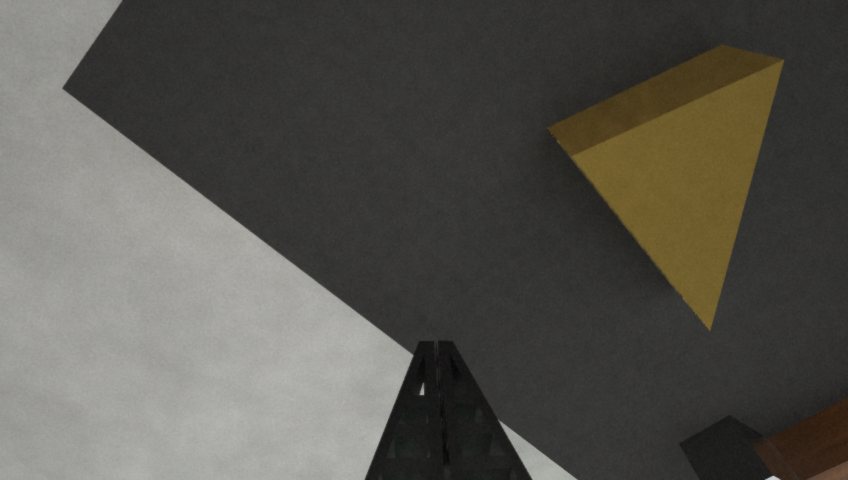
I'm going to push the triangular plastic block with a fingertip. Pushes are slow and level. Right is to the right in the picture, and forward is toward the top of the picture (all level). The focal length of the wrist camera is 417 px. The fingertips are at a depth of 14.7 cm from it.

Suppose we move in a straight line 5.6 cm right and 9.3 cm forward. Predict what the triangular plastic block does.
It slides, and turns clockwise by about 50° (seen from above).

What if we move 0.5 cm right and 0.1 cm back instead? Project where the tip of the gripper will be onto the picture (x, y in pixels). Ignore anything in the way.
(449, 357)

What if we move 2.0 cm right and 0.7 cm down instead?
(487, 338)

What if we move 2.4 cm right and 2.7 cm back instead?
(494, 400)

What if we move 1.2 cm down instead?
(433, 330)
